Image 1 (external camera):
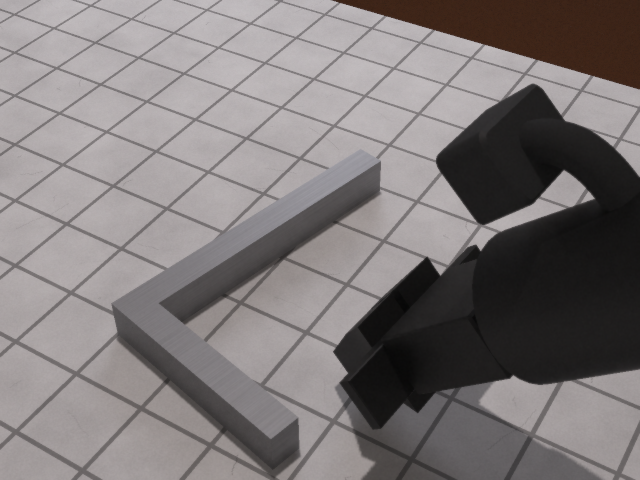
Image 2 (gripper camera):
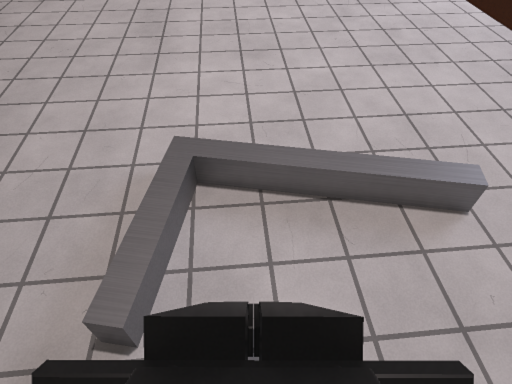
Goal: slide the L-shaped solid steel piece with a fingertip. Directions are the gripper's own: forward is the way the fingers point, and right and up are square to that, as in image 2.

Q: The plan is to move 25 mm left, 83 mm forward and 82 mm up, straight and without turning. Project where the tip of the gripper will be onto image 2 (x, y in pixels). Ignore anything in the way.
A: (214, 125)

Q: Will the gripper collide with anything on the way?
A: Yes
